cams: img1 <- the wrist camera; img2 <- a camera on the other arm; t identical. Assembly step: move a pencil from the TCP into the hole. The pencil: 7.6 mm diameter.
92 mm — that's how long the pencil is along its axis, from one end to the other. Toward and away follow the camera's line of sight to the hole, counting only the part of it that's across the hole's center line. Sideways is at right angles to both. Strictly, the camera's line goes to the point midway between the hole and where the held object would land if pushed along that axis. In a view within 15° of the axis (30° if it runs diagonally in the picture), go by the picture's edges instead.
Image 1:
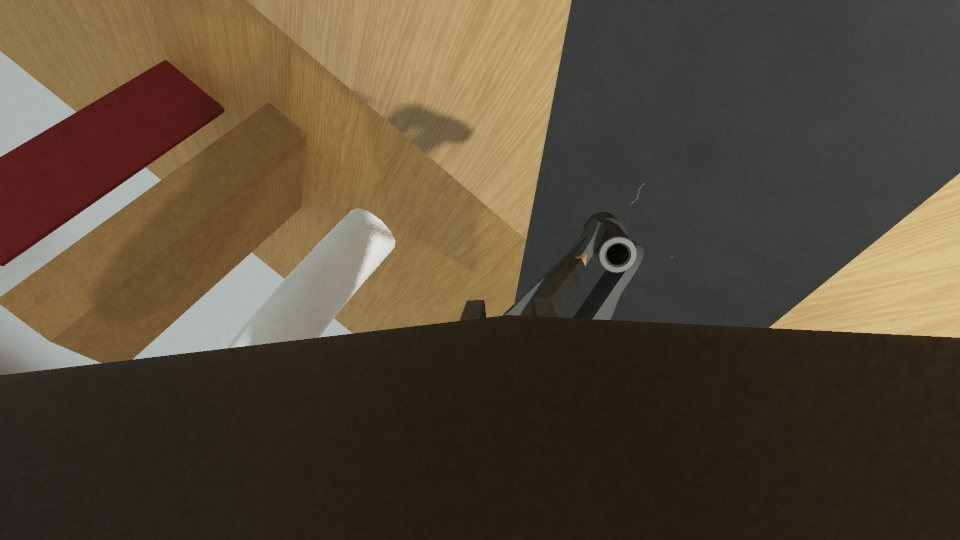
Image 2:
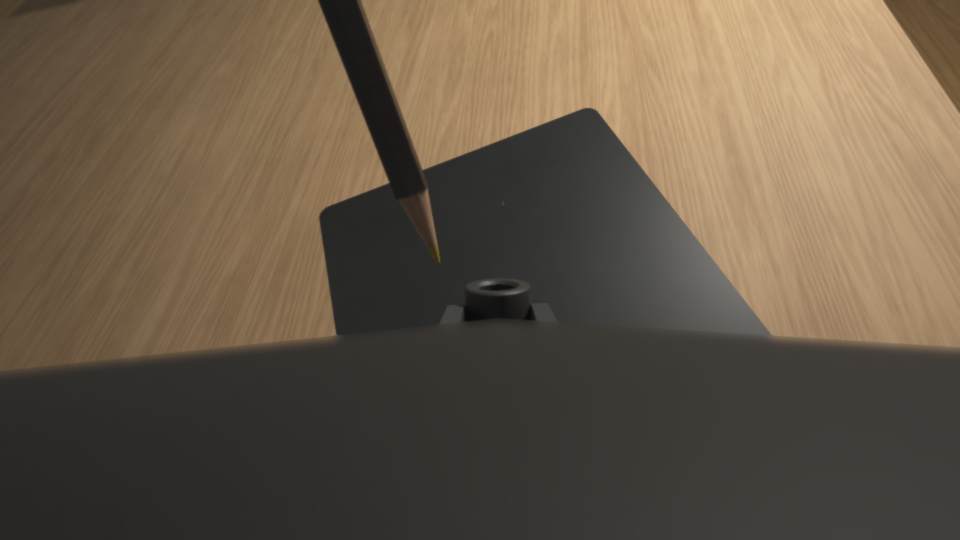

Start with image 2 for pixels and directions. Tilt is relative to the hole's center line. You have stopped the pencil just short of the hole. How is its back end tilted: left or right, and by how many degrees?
Left, 16°
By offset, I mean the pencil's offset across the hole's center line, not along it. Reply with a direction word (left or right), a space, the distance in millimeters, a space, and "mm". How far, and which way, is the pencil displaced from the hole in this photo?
left 13 mm
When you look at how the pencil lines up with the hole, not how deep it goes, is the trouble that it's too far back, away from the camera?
No
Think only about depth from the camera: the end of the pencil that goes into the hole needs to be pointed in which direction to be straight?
Toward the camera
